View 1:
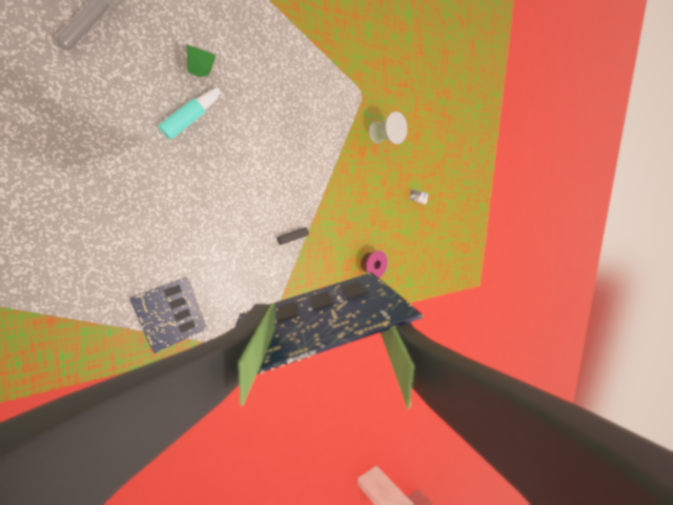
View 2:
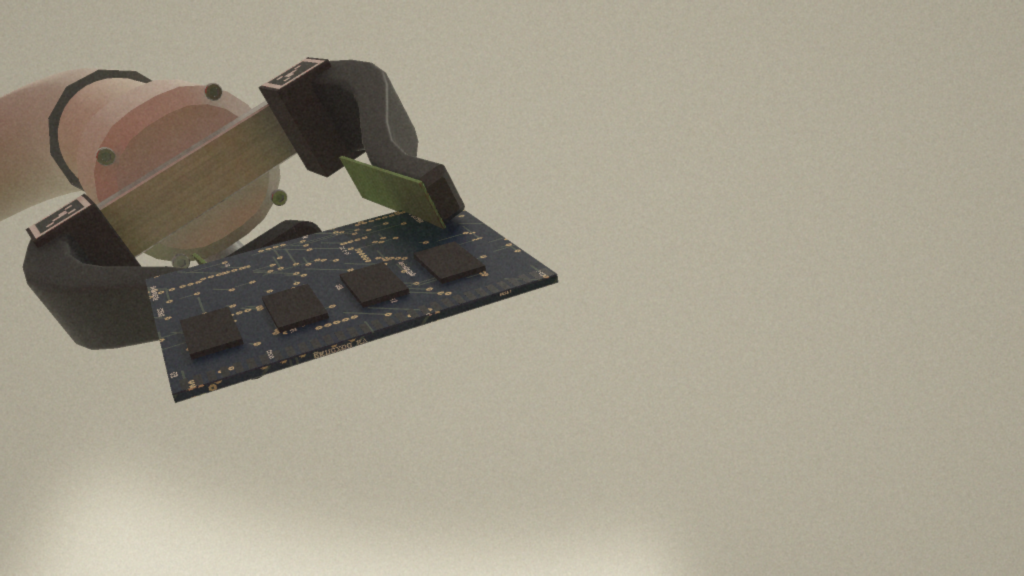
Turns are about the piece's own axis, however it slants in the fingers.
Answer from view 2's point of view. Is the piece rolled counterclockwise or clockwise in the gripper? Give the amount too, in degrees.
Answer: Clockwise, 17°
